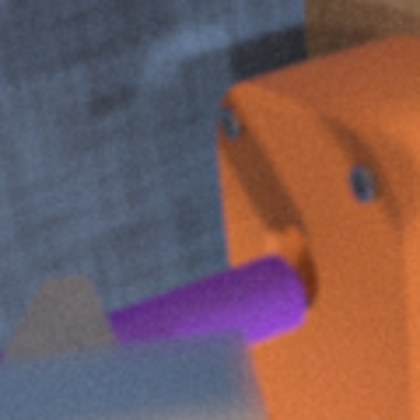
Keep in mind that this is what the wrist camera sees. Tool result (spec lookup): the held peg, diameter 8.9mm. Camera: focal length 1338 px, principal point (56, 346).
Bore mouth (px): (291, 265)
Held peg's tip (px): (282, 290)
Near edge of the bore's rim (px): (308, 258)
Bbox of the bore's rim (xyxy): [270, 228, 313, 301]
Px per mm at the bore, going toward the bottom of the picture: 8.5
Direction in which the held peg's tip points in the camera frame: [0.90, -0.33, 0.29]
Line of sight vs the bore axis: 62.7 degrees
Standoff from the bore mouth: 4.4 mm
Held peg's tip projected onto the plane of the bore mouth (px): (315, 278)

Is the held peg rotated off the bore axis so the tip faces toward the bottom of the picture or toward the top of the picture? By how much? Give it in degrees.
Up, 0.2 degrees

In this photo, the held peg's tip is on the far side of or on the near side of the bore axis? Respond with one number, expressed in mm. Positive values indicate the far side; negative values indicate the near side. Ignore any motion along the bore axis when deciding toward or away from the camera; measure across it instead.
-4.5
